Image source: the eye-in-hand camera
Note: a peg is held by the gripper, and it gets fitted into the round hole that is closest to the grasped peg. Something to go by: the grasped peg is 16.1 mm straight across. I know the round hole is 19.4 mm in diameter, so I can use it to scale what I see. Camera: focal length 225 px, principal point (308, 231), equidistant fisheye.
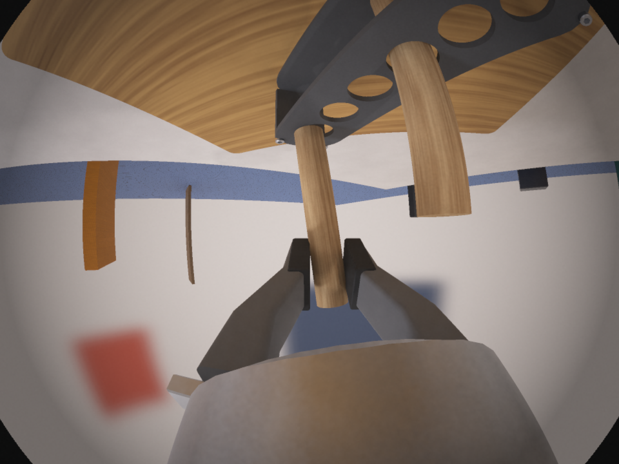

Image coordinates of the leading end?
(308, 132)
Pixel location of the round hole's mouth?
(316, 131)
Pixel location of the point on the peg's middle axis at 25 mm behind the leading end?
(314, 173)
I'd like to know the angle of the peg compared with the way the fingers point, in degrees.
65.0
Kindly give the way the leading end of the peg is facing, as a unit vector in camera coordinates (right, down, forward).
[-0.13, -0.99, 0.07]
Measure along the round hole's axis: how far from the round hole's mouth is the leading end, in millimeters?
1 mm
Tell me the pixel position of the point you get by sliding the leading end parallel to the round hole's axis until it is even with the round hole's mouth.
(308, 130)
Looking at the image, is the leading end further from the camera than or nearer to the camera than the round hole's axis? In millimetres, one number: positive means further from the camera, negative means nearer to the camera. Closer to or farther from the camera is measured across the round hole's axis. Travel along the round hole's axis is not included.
-1
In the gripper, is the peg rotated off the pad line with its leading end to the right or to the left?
left
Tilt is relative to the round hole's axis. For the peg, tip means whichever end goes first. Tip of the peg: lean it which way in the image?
Right
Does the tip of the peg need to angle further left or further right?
Further right
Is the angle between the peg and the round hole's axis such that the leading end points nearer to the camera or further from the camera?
further
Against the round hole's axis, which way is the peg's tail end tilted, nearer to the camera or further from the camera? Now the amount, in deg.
3.3 deg nearer
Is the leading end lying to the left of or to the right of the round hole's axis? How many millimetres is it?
5 mm left
